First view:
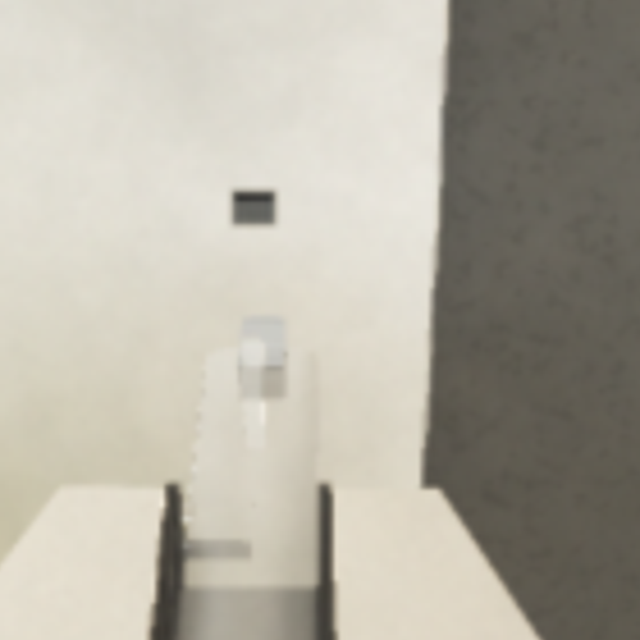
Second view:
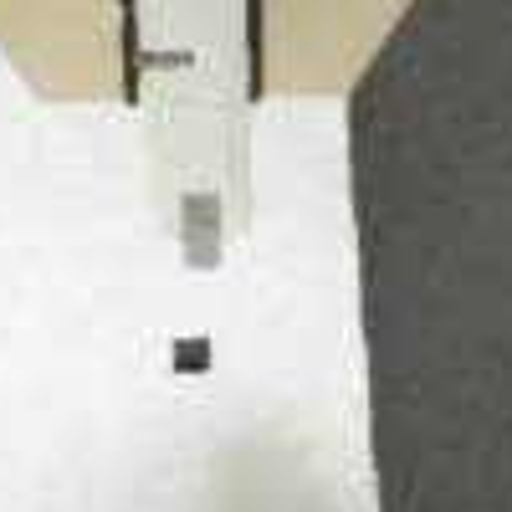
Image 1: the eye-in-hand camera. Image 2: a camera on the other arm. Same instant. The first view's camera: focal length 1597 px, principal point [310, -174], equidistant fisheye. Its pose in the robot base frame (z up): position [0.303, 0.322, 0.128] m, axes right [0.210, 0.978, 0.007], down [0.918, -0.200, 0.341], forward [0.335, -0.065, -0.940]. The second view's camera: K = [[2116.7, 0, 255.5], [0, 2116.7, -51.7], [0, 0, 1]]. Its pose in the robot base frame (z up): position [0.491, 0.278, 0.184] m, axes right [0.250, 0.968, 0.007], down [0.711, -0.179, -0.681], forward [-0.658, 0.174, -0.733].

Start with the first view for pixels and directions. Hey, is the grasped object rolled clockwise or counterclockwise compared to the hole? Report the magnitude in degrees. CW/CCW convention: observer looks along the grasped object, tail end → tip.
Unclear from this view: probably between 16° clockwise and 17° counterclockwise. A closer look or another angle would help.
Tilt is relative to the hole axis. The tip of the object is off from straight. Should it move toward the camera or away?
toward
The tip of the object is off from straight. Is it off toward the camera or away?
away
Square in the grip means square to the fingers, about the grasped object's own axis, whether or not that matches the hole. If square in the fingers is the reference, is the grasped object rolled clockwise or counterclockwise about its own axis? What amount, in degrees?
Can't tell exactly from this view: somewhere between 9° clockwise and 24° counterclockwise. A closer look or another angle would help.
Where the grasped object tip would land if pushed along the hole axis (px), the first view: [268, 214]
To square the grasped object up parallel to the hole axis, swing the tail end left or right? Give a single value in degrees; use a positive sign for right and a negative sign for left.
+1
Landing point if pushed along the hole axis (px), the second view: [206, 359]
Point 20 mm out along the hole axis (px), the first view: [248, 343]
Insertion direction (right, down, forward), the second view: [-0.01, 0.68, 0.73]
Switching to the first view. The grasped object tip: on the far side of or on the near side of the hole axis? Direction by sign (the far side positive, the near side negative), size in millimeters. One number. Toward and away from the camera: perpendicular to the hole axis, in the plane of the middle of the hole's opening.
+1
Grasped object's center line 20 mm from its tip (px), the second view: [196, 122]
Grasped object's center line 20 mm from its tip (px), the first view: [255, 476]
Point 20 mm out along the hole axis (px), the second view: [188, 235]
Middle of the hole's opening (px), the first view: [253, 208]
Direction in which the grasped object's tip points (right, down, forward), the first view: [0.01, -0.30, 0.96]
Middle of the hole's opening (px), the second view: [192, 354]
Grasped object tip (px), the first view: [265, 322]
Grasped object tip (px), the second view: [204, 264]
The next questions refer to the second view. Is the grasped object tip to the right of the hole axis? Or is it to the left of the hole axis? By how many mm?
1 mm right
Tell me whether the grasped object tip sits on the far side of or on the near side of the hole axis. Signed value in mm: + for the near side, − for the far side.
+1
